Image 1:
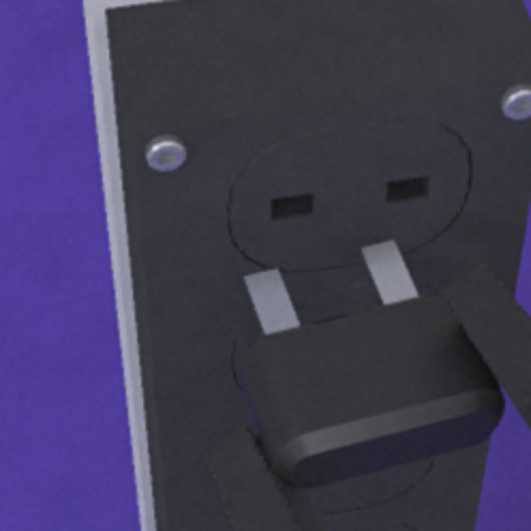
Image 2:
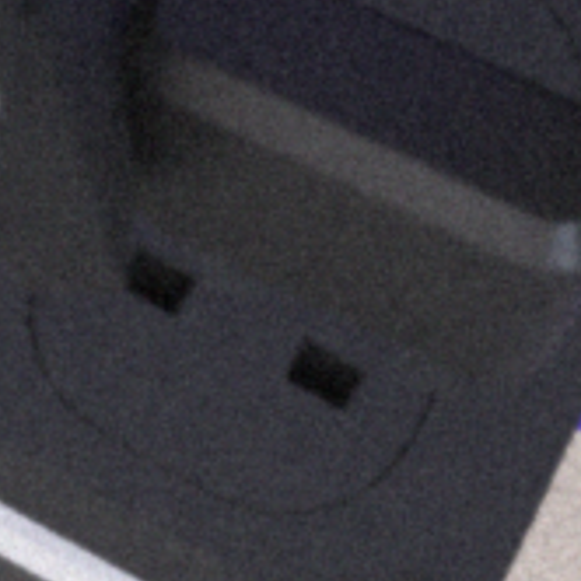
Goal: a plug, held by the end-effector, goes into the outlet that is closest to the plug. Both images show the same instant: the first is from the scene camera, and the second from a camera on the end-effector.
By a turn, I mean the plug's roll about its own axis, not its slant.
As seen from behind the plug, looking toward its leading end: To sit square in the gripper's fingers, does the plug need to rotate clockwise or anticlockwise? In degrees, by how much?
anticlockwise, 24.9 degrees
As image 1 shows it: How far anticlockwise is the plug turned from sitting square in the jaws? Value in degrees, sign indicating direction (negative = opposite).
-24.9
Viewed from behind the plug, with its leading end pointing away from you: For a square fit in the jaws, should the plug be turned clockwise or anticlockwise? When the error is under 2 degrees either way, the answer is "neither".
anticlockwise
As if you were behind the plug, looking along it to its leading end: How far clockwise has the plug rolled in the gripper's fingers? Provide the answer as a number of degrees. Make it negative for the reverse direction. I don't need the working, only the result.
24.9
